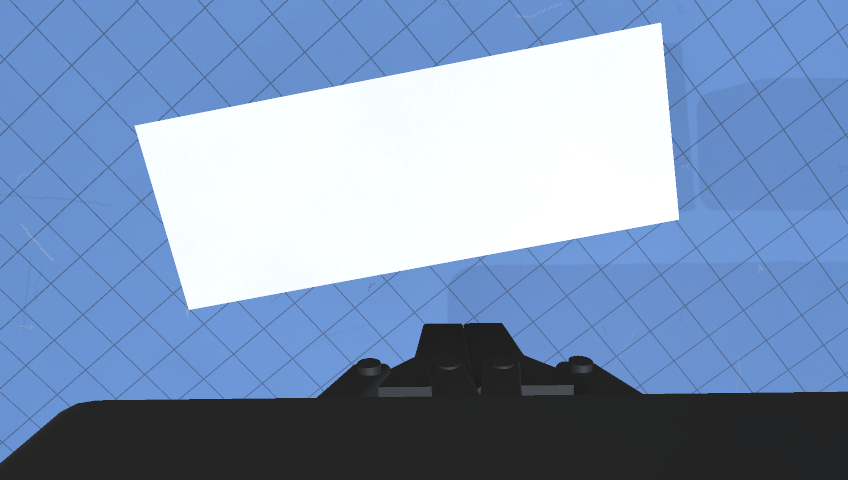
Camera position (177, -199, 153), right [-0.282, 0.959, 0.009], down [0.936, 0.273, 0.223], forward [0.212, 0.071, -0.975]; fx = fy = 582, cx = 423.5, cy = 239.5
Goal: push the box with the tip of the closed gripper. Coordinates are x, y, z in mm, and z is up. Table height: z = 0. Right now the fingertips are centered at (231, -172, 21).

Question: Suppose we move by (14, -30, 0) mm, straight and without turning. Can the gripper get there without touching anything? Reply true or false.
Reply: true
